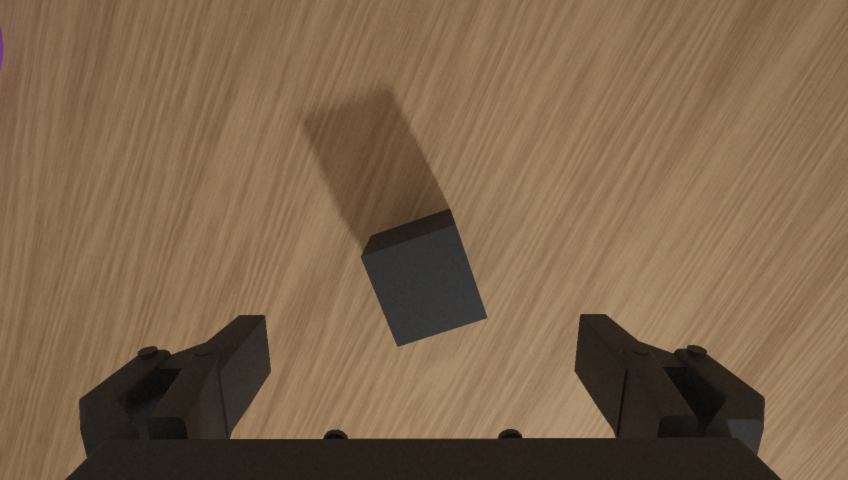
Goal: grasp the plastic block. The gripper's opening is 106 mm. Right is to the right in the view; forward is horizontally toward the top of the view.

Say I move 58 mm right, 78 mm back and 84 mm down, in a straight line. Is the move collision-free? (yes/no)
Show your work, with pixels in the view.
Path of the gripper's tip: [422, 344] to [521, 393]
Height above the table: 126 mm to 43 mm
Nothing is in the way.
Answer: yes

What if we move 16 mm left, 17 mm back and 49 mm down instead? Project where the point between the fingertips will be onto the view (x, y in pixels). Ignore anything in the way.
[387, 324]

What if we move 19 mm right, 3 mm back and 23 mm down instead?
[470, 320]

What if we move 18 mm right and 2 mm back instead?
[476, 348]

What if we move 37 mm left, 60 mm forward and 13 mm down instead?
[311, 162]

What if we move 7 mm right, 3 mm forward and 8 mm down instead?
[441, 326]

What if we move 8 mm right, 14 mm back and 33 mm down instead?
[442, 334]
